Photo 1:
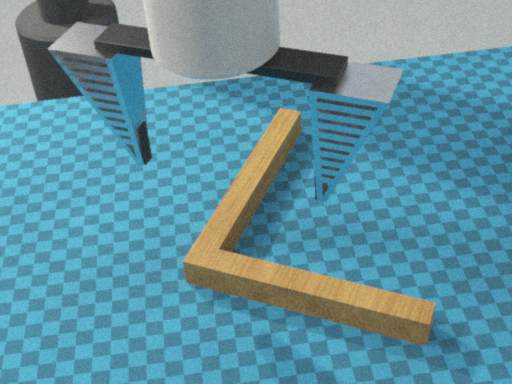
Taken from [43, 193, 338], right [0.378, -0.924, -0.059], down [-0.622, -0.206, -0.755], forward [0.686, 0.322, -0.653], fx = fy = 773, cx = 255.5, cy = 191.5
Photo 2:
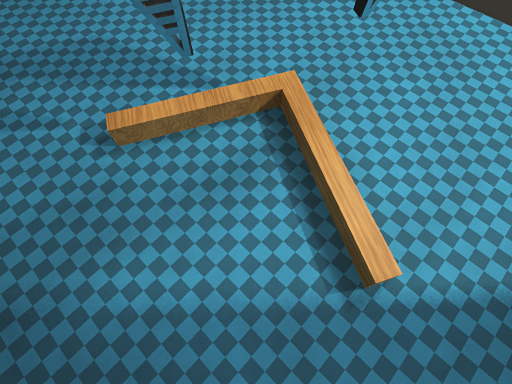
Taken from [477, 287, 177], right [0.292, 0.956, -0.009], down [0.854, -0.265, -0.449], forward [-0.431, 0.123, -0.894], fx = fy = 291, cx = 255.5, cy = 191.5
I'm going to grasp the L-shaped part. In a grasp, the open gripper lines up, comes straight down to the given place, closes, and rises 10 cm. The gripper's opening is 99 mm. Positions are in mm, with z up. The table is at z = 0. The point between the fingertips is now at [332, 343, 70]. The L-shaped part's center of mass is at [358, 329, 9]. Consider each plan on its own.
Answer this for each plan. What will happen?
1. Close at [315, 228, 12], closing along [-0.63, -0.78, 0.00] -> It slips out as the fingers close.
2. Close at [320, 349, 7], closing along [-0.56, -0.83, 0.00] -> It slips out as the fingers close.
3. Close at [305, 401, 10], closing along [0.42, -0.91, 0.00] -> A finger hits the L-shaped part on the way in.
